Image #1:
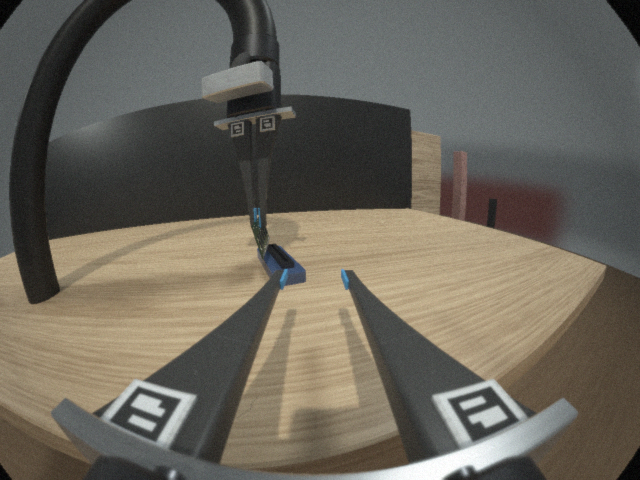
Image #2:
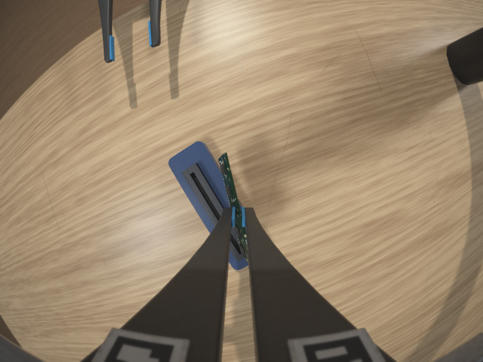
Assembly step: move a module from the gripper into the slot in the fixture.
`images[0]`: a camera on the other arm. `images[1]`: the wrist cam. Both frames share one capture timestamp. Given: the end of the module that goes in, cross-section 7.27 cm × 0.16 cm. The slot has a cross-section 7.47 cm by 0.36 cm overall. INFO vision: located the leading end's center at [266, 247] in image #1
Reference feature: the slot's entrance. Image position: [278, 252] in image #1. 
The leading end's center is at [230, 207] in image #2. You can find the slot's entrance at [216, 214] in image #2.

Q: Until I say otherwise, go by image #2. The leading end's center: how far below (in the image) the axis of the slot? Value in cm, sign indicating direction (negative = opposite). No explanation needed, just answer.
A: -0.75
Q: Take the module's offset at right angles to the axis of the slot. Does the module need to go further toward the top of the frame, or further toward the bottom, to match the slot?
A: Further toward the bottom
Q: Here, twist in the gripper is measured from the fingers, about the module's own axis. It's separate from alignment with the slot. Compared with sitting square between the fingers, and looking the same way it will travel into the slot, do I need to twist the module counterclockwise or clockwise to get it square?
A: clockwise
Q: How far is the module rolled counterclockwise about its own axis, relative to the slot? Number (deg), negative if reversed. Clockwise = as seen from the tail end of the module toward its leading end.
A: -17
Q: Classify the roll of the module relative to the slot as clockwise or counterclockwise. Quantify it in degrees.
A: clockwise, 17 degrees
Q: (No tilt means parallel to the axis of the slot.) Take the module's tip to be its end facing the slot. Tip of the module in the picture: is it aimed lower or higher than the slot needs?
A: lower
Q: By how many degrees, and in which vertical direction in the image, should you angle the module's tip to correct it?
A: 6° up
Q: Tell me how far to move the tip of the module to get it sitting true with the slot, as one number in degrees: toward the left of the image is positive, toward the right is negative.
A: -13°
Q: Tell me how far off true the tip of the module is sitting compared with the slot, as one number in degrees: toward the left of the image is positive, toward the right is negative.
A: 13°
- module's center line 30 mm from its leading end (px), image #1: [258, 223]
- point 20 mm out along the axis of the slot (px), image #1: [277, 235]
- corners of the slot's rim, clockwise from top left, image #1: [270, 244], [272, 244], [288, 261], [285, 261]
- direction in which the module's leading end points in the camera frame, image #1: [0.25, 0.91, 0.33]
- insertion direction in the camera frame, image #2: [0.04, -0.12, 0.99]
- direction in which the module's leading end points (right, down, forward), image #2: [-0.18, -0.01, 0.98]
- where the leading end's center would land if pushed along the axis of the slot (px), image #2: [231, 205]
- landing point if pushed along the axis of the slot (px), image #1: [267, 253]
